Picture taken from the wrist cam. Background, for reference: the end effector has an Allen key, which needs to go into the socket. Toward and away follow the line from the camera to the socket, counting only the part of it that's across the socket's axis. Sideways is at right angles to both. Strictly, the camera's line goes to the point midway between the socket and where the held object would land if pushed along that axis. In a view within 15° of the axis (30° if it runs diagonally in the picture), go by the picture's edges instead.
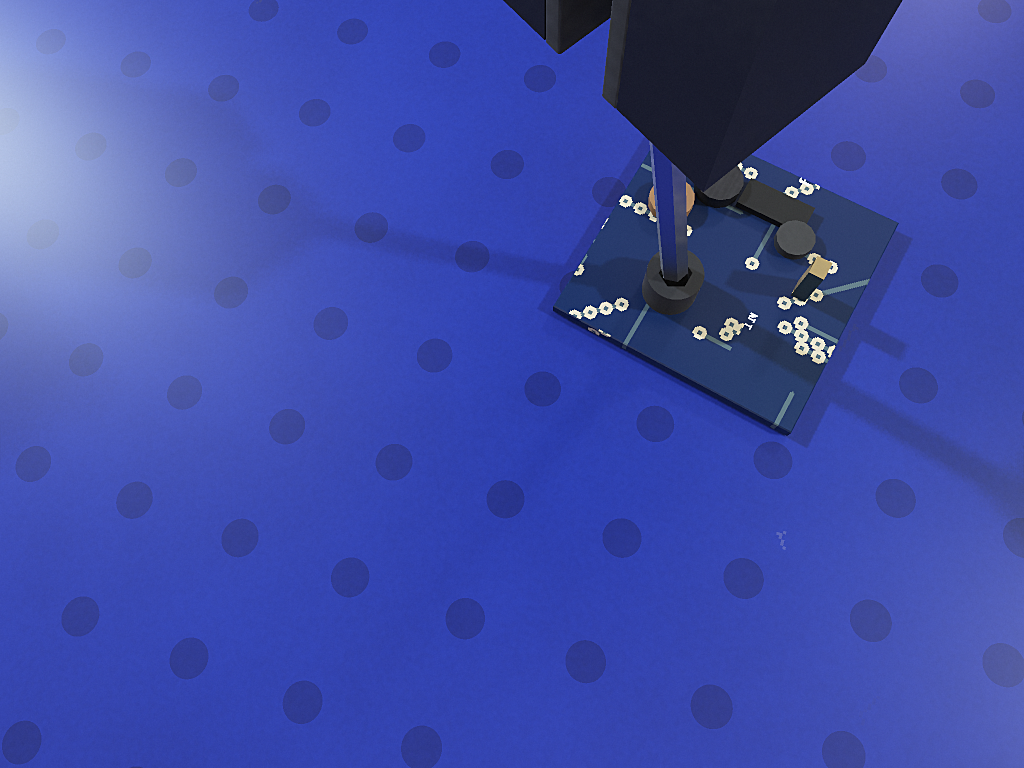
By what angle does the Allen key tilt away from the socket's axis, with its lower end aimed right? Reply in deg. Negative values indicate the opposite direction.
12
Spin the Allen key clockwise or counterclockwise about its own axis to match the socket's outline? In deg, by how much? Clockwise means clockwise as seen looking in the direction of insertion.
Counterclockwise, 20 degrees
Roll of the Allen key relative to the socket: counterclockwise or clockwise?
Clockwise
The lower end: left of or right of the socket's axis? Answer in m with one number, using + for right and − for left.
0.000
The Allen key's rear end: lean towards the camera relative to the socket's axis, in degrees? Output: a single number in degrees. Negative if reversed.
-1
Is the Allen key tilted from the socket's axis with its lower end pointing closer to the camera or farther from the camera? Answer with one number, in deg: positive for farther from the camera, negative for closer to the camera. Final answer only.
-1
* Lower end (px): [674, 270]
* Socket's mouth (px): [675, 273]
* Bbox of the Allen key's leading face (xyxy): [661, 259, 687, 282]
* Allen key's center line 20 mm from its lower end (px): [669, 182]
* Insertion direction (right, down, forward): [0.05, 0.27, 0.96]
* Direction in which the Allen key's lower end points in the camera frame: [0.23, 0.36, 0.91]
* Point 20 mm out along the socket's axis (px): [705, 197]
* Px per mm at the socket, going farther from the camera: 6.6
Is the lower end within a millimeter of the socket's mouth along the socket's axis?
Yes
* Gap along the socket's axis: 0.000 m
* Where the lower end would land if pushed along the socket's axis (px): [673, 272]
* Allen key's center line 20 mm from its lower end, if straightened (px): [703, 194]
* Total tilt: 12 degrees
